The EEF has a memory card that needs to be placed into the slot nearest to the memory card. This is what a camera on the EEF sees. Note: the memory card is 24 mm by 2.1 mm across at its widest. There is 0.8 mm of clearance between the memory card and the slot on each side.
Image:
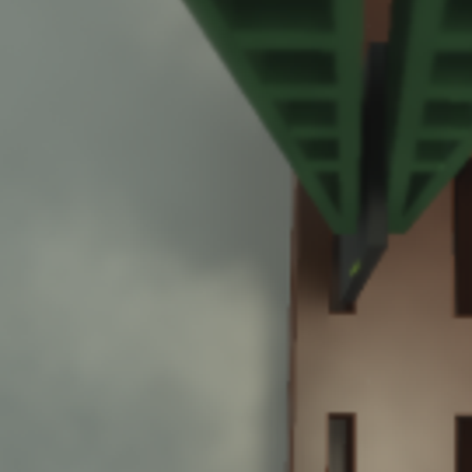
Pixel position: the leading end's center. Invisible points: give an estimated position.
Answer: [348, 223]
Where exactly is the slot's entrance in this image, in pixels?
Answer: [343, 230]
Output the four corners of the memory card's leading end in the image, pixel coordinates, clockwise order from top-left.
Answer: [342, 147], [356, 148], [354, 302], [340, 302]
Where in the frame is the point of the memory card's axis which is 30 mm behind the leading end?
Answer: [376, 148]
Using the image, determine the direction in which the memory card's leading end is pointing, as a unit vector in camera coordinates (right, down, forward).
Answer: [-0.10, 0.16, 0.98]
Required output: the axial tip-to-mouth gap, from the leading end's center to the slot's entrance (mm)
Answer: 2.6 mm
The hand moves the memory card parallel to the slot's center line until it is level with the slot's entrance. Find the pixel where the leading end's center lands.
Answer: [346, 228]
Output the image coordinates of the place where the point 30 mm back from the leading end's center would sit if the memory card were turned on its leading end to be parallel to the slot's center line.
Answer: [376, 147]
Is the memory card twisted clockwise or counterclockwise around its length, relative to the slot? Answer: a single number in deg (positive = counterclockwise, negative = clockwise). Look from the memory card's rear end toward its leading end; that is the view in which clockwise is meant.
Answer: 0
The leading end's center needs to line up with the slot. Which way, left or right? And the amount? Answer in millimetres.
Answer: left, 0.4 mm
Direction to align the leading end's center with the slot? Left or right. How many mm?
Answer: left, 0.4 mm
